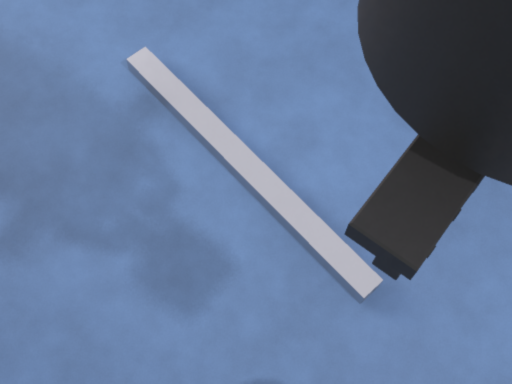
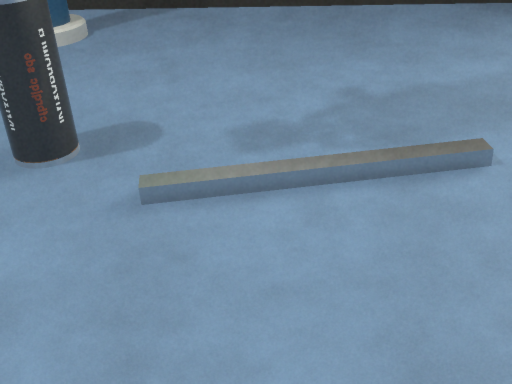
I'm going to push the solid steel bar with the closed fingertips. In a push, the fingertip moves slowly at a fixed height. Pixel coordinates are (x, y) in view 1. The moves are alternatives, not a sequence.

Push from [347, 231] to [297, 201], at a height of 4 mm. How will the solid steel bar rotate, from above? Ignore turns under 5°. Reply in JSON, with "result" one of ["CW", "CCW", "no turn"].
{"result": "no turn"}

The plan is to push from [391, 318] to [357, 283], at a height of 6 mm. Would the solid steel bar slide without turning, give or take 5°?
Yes.

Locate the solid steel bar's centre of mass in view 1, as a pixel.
[244, 165]
